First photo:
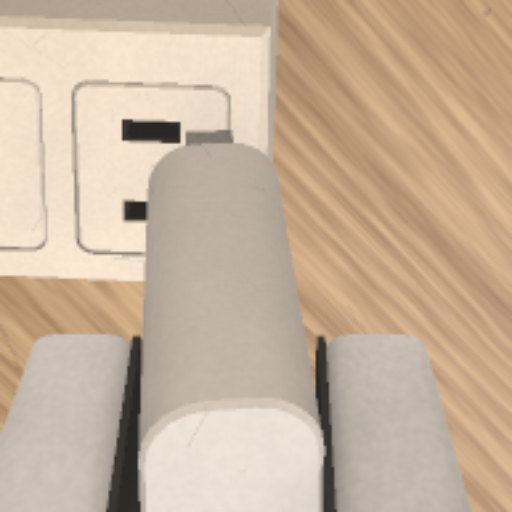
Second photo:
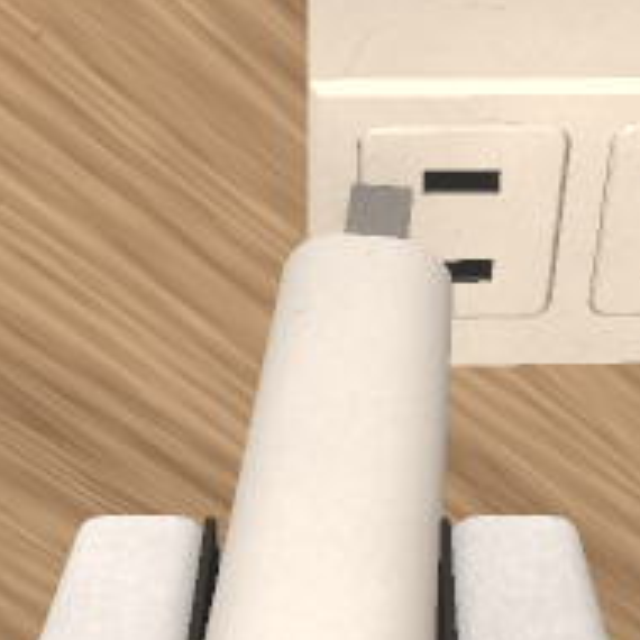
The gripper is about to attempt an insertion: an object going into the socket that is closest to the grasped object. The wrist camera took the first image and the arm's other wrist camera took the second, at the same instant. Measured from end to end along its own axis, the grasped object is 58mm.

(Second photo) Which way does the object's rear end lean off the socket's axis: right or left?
Left
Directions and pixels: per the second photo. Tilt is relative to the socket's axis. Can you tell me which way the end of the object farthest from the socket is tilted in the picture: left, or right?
Left
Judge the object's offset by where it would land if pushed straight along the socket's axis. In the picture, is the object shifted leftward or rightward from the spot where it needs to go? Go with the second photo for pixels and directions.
It's shifted leftward.
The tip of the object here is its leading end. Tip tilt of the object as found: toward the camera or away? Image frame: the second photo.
As found, the tip is tilted 2° away from the camera.
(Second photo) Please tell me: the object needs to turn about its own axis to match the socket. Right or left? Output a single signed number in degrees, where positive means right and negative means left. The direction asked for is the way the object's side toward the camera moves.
1
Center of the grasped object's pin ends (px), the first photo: (209, 174)
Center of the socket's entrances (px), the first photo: (151, 172)
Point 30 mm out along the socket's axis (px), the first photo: (112, 315)
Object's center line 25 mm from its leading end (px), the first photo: (217, 294)
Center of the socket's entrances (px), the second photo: (458, 227)
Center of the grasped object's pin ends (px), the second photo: (382, 235)
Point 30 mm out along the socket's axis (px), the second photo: (489, 464)
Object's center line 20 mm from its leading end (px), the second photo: (364, 380)
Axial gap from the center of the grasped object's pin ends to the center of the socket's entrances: 1 mm
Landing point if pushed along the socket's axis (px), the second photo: (382, 230)
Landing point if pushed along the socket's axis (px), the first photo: (210, 172)
